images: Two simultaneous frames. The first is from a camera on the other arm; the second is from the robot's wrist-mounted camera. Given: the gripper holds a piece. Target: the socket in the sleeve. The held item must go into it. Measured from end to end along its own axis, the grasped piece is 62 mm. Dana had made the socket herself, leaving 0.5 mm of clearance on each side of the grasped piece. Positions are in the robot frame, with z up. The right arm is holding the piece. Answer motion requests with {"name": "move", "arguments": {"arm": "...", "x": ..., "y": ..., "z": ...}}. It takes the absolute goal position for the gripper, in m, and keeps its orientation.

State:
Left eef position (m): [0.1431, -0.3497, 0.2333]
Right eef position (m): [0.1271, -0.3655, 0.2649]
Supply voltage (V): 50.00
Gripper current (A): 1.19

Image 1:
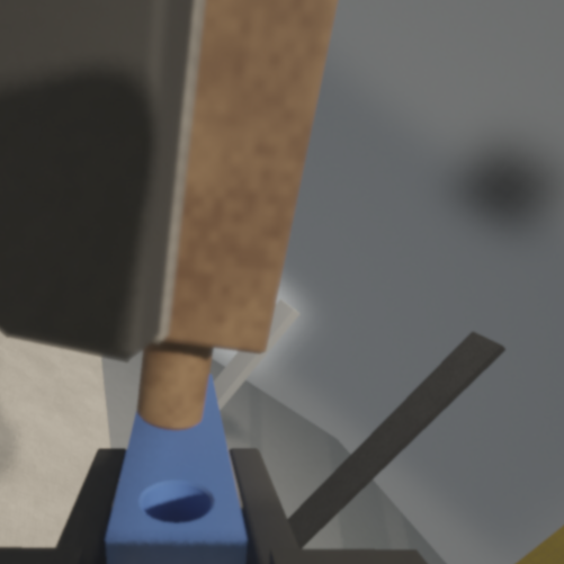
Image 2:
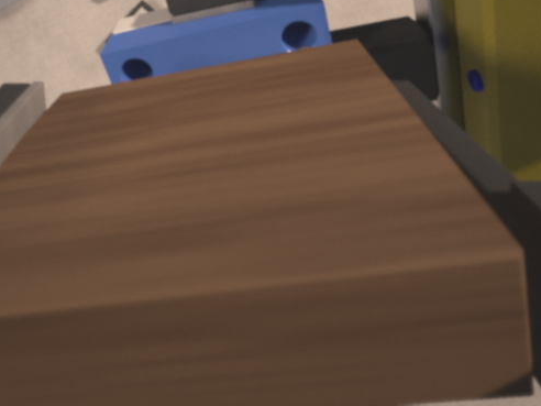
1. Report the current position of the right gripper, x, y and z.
[0.1271, -0.3655, 0.2649]
